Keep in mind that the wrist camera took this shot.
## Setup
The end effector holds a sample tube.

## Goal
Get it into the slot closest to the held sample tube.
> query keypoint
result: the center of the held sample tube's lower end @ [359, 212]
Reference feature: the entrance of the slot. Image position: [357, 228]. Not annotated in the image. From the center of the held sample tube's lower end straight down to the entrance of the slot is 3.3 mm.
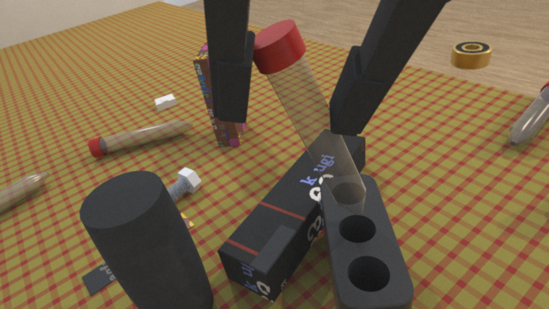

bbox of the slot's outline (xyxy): [338, 214, 375, 242]
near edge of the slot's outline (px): [357, 242]
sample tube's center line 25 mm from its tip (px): [339, 173]
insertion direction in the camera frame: [0.15, 0.79, 0.59]
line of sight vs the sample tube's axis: 42.1°
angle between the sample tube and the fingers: 39.0°
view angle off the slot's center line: 41.0°
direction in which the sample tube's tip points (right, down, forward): [0.44, 0.71, 0.55]
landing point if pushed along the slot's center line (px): [359, 217]
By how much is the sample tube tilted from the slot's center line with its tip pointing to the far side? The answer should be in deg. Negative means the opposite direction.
4.3
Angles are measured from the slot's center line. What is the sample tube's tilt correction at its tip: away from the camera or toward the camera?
The tip needs 4.3° toward the camera.
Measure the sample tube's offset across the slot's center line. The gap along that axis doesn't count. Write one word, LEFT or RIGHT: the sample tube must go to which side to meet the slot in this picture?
LEFT
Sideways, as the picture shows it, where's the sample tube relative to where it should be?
Too far right
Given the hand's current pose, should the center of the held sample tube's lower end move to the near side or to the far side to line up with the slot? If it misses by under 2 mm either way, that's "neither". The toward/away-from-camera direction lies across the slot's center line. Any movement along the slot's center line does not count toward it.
near side
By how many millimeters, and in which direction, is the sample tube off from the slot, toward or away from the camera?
6.2 mm away from the camera
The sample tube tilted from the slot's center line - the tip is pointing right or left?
right
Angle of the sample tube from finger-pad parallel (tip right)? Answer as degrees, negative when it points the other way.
34.1
